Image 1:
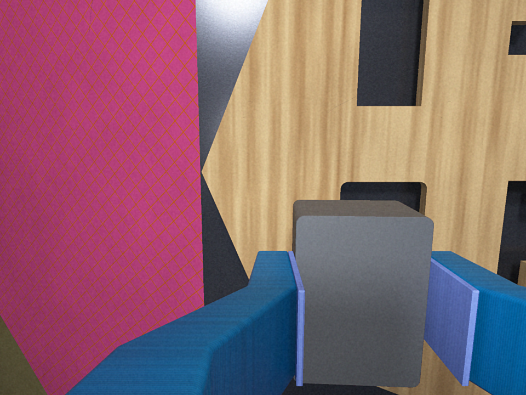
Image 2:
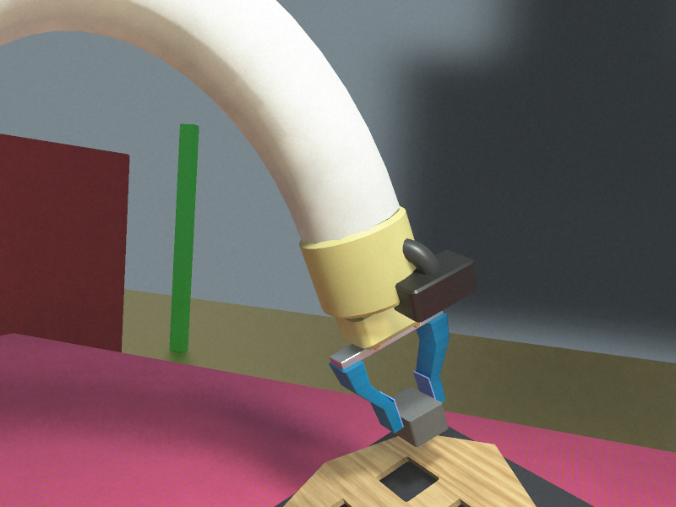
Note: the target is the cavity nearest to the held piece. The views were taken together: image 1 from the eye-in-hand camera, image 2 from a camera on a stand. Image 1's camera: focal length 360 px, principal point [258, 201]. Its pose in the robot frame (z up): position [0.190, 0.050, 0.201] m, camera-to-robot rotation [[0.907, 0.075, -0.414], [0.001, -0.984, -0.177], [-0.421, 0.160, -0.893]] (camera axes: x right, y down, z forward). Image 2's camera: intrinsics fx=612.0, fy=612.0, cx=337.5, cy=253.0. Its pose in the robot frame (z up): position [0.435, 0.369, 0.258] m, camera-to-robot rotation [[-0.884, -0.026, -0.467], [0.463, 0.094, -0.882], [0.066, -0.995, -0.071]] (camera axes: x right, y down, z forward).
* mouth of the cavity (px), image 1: [380, 239]
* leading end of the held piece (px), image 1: [344, 271]
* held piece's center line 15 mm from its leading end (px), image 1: [354, 294]
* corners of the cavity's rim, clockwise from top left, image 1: [340, 181], [427, 181], [418, 293], [336, 293]
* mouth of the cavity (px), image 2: [406, 478]
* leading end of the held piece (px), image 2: [416, 428]
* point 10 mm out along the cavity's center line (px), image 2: [402, 466]
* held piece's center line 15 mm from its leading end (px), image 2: [411, 410]
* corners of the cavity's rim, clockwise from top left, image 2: [374, 477], [407, 455], [440, 478], [406, 502]
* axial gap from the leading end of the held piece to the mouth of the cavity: 30.9 mm
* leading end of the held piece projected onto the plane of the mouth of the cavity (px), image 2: [428, 462]
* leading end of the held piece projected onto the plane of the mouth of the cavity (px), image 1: [324, 240]
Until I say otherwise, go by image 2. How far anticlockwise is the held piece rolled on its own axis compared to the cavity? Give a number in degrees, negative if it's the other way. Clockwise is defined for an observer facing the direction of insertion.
0
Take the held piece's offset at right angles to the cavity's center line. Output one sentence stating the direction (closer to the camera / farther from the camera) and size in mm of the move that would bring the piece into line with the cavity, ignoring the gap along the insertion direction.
Move it 9.1 mm closer to the camera.
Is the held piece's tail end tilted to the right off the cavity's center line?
yes
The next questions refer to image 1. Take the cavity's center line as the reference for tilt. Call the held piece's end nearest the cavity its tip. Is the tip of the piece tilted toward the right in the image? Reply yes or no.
yes
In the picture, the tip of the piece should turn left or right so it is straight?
left
